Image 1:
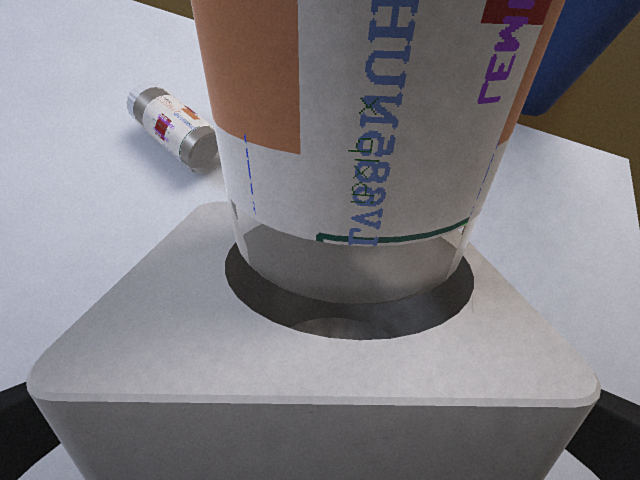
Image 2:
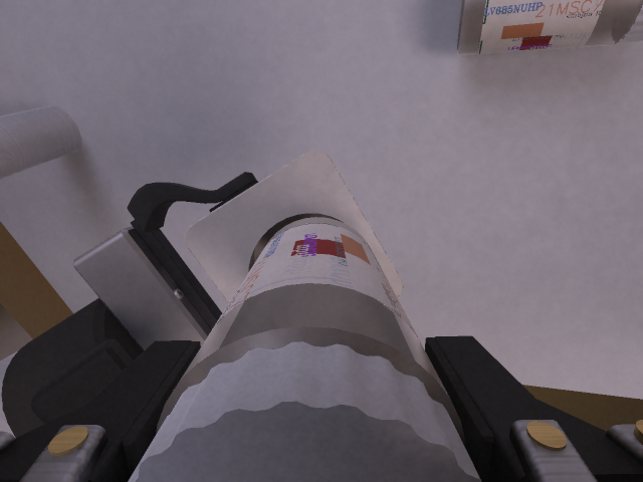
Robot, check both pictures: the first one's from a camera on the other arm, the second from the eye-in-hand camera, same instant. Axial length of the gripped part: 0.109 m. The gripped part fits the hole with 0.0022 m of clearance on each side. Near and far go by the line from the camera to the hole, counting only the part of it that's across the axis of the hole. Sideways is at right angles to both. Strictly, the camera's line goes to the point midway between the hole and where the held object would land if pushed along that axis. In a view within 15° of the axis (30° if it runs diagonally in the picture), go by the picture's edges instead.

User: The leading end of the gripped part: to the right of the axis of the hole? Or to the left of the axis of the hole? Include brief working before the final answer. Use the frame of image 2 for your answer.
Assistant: Leading end at x=317, y=274, hole at x=310, y=274
Gap along the axis ≈ 5.3 mm
Pushed straight in, it lands at x=316, y=271
Its miss has a component of 6.3 px right
Scale that way ≈ 2.17 px/mm
Offset = 6.3 / 2.17 = 2.9 mm
=> Right

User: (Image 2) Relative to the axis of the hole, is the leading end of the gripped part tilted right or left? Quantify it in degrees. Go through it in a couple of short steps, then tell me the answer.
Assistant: Leading end at x=317, y=274
50 mm back along its center line: x=315, y=331
If it were straight, that would be at x=339, y=315
The difference has a component of 28.3 px left
At about 3.36 px/mm, that's 28.3 / 3.36 = 8.4 mm
Its rear end leans asin(8.4 / 50) = 10° that way, so its leading end points right
=> Right, 10°

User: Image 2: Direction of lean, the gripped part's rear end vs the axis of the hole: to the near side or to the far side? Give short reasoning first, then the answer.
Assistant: Leading end at x=317, y=274
50 mm back along its center line: x=315, y=331
If it were straight, that would be at x=339, y=315
The difference has a component of 4.0 px to the far side
At about 3.13 px/mm, that's 4.0 / 3.13 = 1.3 mm
Its rear end leans asin(1.3 / 50) = 1° that way, so its leading end points to the near side
=> Far side
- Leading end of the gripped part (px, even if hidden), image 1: x=346, y=227
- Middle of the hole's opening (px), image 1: x=346, y=252
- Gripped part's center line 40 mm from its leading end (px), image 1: x=364, y=24
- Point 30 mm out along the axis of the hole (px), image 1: x=354, y=119
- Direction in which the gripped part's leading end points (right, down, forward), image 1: [-0.02, 0.80, 0.60]
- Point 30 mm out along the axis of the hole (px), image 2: x=319, y=294
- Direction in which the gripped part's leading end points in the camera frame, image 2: [0.01, -0.25, 0.97]
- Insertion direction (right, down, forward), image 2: [-0.13, -0.15, 0.98]
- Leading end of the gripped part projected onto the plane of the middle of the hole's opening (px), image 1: x=345, y=246
